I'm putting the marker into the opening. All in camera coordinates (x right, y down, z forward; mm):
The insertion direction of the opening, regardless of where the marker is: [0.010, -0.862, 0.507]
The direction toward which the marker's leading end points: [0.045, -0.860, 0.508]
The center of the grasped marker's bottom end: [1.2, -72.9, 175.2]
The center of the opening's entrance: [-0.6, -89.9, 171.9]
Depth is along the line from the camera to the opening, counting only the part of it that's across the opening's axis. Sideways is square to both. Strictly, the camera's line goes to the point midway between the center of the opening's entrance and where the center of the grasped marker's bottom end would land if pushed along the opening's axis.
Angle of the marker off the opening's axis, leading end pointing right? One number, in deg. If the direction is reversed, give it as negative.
2
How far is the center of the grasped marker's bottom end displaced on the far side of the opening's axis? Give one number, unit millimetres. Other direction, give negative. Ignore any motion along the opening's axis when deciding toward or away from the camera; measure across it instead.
11.3
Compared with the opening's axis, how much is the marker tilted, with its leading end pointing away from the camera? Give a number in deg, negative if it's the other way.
0
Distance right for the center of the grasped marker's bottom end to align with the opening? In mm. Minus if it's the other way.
-2.0
